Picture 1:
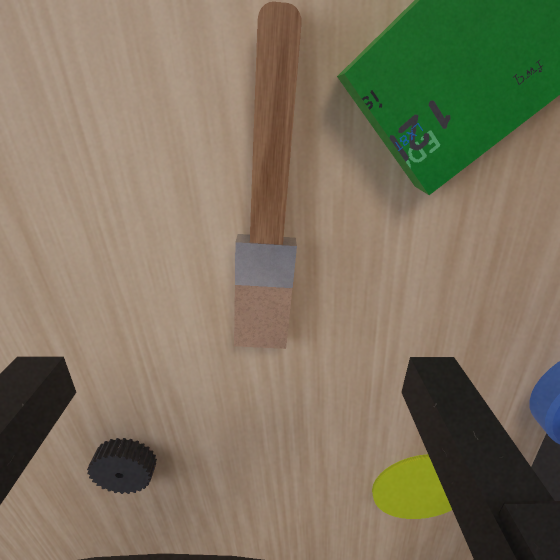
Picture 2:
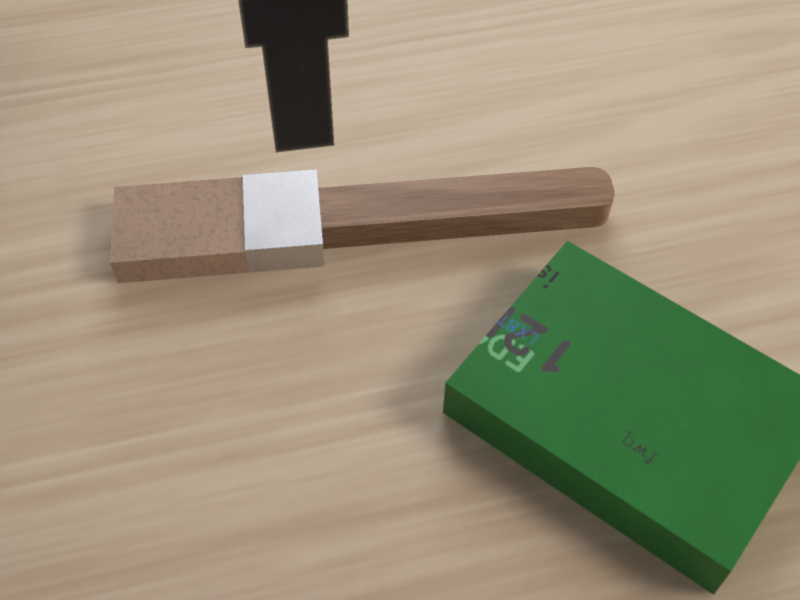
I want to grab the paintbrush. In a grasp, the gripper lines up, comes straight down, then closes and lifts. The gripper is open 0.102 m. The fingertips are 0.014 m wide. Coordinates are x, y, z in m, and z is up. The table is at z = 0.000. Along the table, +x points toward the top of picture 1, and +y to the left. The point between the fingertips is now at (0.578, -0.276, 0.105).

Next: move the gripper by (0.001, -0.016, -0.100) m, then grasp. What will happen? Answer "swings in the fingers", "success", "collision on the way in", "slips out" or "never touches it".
success

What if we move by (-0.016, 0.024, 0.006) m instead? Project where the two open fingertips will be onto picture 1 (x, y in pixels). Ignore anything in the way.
(0, 424) and (327, 424)
